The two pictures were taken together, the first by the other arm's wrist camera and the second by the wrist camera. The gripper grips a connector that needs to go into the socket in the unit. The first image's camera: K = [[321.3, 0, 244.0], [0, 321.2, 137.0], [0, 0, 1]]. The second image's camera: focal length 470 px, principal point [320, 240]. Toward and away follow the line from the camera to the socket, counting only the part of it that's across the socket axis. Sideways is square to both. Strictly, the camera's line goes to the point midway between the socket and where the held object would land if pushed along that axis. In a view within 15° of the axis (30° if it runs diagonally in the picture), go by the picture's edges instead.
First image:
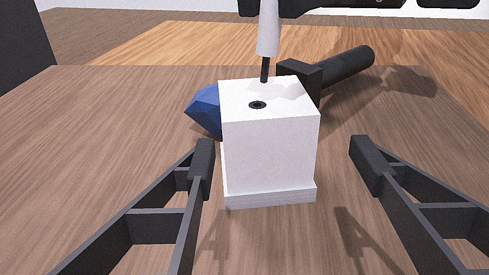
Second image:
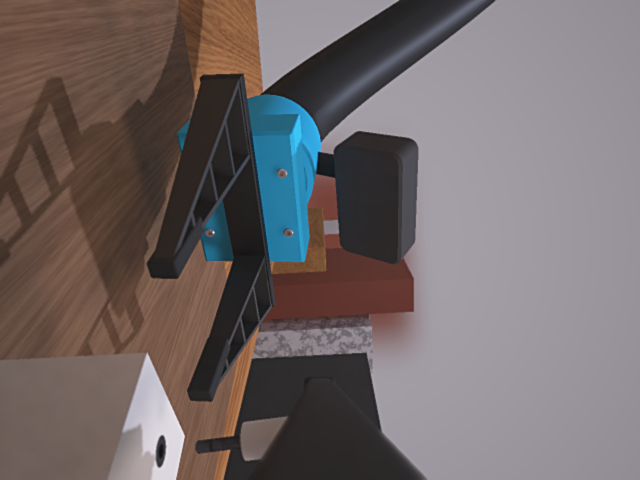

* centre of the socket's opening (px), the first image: [257, 104]
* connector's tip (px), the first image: [263, 82]
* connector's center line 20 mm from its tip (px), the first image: [268, 39]
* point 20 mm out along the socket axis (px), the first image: [257, 65]
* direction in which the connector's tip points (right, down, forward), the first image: [-0.07, 0.83, 0.56]
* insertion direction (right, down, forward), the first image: [0.03, 0.84, 0.55]
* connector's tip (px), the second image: [196, 447]
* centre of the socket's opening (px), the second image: [160, 451]
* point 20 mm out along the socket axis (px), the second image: [230, 447]
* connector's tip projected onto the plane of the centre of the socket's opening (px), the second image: [157, 449]
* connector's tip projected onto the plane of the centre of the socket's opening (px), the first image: [263, 103]

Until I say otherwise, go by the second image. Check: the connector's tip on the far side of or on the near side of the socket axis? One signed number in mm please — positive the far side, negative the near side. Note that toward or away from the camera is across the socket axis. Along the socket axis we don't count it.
-3

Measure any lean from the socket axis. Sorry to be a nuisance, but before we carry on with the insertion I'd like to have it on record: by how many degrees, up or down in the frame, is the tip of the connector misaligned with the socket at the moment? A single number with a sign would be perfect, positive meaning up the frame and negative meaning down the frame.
-4°

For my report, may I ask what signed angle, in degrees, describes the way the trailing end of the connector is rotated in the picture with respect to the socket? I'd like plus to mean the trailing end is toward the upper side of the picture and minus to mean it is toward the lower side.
+4°

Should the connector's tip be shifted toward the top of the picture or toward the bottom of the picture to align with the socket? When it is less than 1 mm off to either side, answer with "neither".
neither

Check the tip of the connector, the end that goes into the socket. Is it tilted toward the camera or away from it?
Away from it

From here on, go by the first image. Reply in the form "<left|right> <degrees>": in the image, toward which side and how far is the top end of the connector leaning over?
right 6

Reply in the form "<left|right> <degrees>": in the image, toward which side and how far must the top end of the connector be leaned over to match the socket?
left 6
